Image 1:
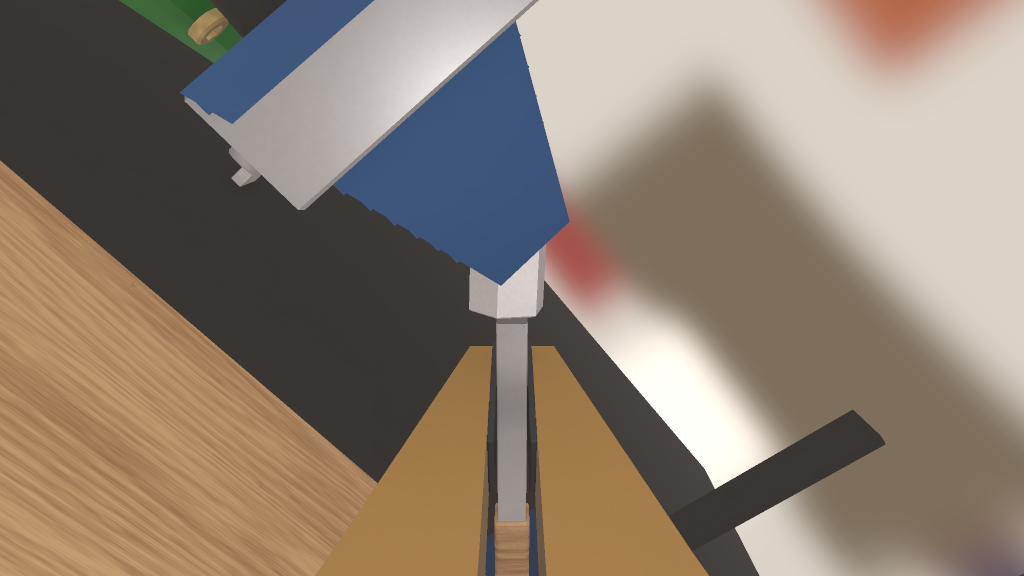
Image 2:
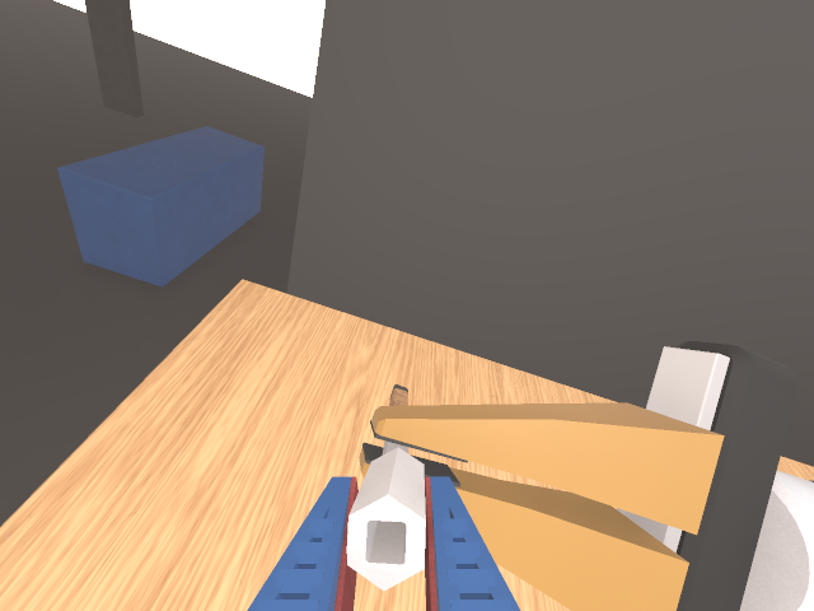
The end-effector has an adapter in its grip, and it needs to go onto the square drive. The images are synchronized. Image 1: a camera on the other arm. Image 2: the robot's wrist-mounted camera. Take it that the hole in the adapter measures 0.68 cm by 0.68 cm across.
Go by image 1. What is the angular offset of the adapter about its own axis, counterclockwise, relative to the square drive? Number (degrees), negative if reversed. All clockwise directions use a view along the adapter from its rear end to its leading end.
17

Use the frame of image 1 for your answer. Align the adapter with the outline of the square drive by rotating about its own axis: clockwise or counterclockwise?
clockwise

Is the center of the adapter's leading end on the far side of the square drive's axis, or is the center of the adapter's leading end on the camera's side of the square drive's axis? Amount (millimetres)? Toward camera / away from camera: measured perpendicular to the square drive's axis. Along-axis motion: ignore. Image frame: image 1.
camera's side, 1.3 mm

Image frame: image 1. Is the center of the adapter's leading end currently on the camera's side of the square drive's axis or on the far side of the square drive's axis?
camera's side

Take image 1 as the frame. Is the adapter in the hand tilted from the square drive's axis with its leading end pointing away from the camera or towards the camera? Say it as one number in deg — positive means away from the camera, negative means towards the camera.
-3

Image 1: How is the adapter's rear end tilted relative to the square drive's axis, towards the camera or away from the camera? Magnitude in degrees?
away, 3 deg

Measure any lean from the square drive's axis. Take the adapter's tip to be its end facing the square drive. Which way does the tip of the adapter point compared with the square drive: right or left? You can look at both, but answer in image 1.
Left

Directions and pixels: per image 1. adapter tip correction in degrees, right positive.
2
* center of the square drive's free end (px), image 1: (512, 318)
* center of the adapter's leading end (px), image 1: (506, 309)
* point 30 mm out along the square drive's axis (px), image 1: (512, 168)
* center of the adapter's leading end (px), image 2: (397, 478)
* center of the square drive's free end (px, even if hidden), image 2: (393, 468)
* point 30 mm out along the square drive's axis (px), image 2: (388, 536)
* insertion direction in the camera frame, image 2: [-0.01, 0.06, 1.00]
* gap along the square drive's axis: 2.5 mm
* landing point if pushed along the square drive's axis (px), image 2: (397, 474)
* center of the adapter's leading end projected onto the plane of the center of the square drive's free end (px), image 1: (506, 320)

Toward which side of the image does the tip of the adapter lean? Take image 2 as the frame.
Right
